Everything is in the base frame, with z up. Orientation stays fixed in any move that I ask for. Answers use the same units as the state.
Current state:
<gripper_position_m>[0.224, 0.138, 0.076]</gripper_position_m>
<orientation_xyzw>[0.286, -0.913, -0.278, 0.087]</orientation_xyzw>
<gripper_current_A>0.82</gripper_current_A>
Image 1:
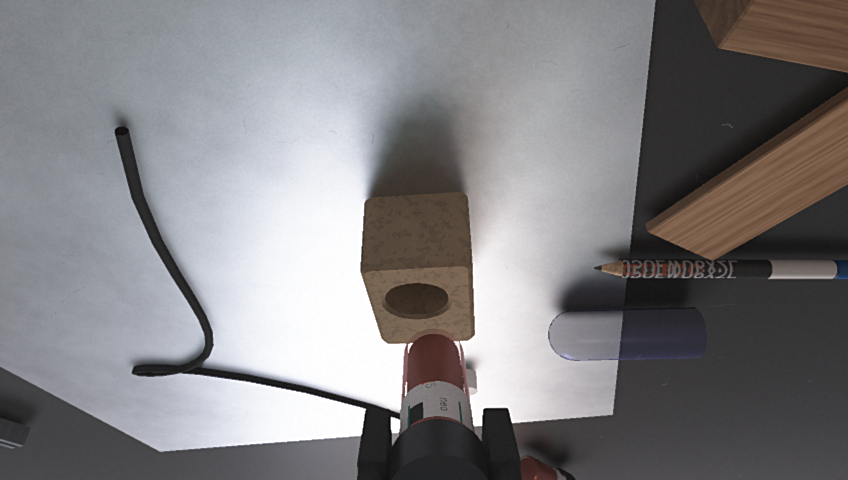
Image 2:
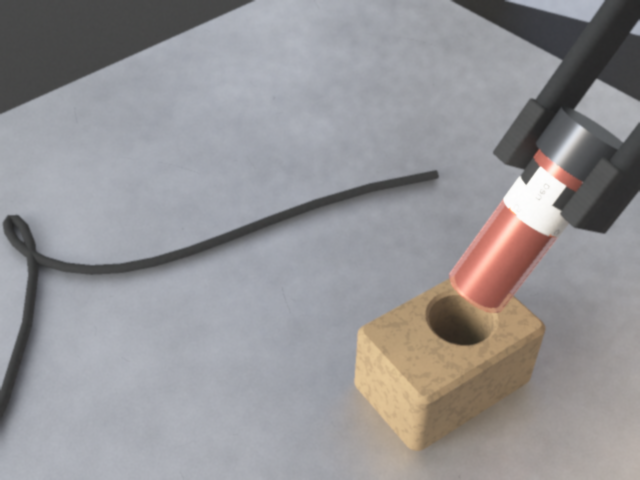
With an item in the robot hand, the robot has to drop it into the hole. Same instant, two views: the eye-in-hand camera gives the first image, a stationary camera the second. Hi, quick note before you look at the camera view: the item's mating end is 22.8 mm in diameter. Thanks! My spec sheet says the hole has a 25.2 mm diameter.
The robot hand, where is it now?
[0.224, 0.138, 0.076]
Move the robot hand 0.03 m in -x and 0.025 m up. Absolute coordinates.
[0.194, 0.138, 0.101]
